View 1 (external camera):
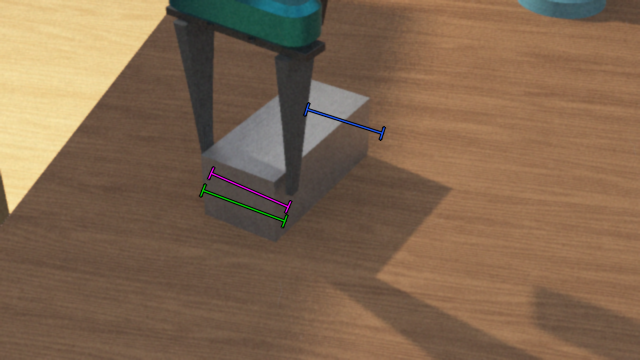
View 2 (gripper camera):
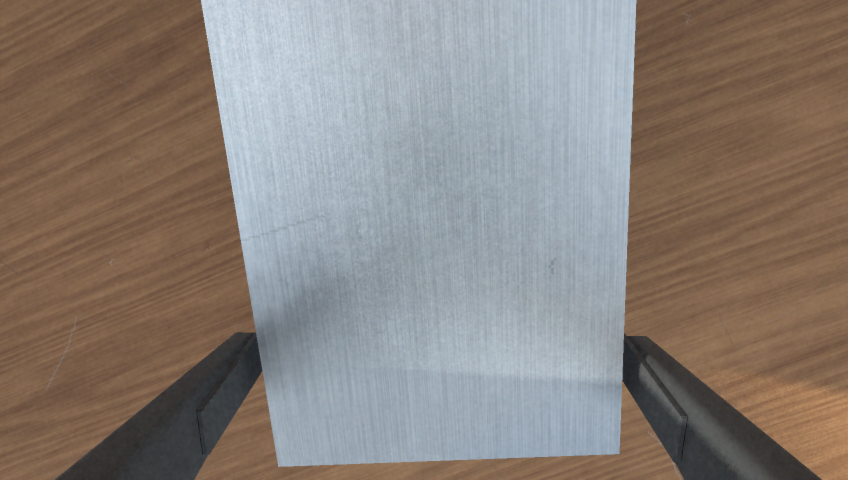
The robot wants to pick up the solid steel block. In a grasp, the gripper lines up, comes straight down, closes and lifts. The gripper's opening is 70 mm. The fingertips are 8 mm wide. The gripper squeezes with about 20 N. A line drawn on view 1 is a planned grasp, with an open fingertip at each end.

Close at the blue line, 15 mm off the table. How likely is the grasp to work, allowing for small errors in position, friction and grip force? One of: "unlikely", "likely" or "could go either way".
unlikely
